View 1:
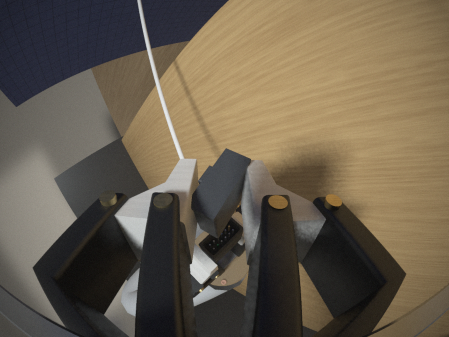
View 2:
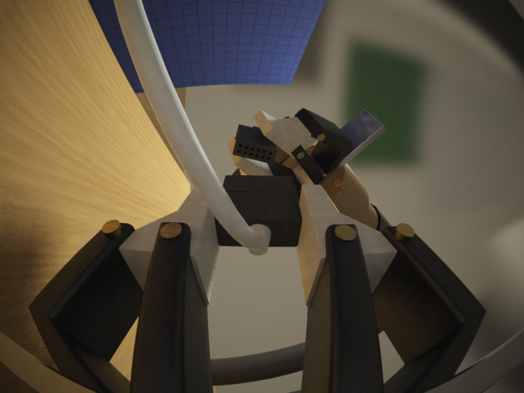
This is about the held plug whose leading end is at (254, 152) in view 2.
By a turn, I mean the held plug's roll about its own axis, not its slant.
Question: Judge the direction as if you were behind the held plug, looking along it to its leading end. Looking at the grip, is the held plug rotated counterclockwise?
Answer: no
